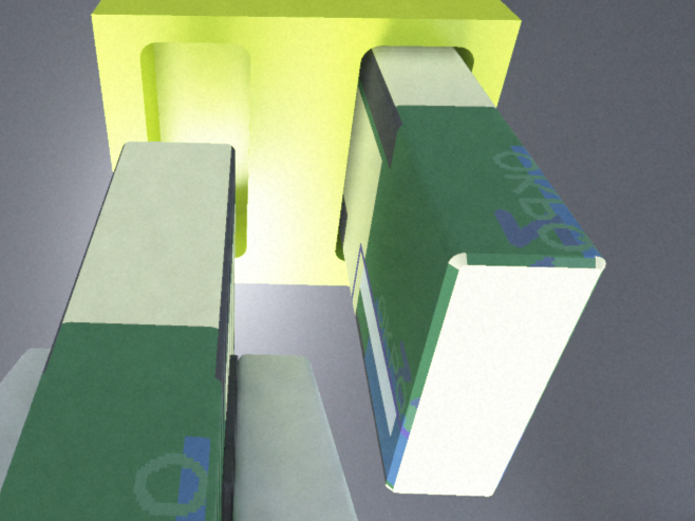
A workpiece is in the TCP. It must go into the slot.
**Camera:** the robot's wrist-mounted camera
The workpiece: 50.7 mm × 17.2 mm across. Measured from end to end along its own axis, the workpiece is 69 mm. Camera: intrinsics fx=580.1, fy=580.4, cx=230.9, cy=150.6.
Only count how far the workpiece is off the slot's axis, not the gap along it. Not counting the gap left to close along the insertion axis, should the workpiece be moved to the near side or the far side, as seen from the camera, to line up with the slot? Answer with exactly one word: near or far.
near

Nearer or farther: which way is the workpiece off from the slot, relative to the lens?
Farther

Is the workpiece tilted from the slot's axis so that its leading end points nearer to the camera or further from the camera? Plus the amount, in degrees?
1° nearer
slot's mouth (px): [199, 163]
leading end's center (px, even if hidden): [186, 260]
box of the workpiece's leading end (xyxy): [129, 142, 229, 351]
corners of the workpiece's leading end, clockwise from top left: [129, 142], [229, 145], [229, 351], [153, 348]
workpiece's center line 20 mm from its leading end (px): [171, 358]
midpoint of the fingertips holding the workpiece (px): [167, 395]
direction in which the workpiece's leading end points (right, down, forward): [0.04, -0.56, 0.83]
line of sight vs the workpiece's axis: 45°
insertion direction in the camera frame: [0.04, -0.55, 0.83]
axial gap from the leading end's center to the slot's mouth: 27.2 mm
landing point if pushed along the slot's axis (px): [198, 170]
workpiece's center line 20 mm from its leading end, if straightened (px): [172, 357]
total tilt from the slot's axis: 1°
